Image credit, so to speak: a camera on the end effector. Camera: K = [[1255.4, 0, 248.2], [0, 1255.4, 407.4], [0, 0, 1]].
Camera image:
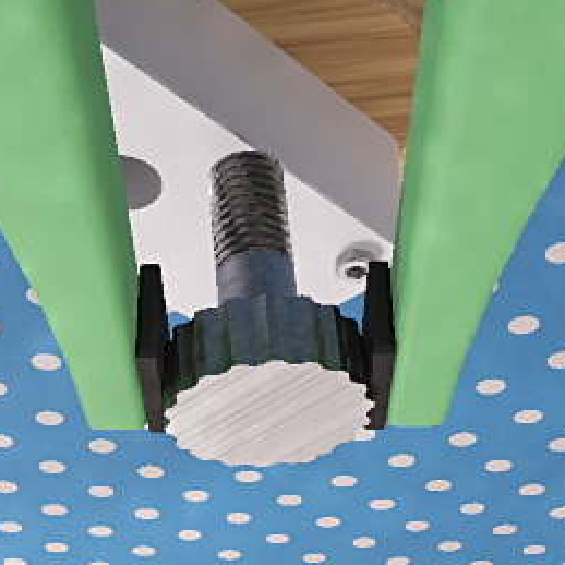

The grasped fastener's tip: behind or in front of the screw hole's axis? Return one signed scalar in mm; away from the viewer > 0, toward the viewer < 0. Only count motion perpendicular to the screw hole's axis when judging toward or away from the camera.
-6.7
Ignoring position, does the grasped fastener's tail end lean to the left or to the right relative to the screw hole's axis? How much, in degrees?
Right, 4.1°
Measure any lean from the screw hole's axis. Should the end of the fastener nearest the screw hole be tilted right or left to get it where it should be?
right
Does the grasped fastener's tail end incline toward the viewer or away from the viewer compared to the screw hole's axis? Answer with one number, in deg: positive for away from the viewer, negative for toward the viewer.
-0.4
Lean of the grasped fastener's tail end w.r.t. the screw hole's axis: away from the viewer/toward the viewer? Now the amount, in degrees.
Toward, 0.4°
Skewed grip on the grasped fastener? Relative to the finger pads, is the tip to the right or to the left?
Left
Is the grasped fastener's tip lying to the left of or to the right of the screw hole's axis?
Right
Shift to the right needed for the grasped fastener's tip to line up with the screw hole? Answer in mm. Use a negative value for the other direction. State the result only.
-13.2
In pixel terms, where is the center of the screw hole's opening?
(120, 183)
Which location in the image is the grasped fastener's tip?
(245, 174)
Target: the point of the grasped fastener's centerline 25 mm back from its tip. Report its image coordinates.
(265, 380)
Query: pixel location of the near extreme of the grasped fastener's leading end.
(248, 148)
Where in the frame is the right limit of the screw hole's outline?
(162, 185)
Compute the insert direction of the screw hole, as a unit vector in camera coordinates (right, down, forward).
[0.00, -0.86, 0.51]
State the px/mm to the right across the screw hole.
9.3
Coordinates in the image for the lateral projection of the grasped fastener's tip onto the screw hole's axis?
(118, 210)
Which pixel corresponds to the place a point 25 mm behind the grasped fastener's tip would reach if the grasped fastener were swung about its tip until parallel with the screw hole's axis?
(246, 381)
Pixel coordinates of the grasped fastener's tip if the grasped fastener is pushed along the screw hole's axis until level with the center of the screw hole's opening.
(245, 146)
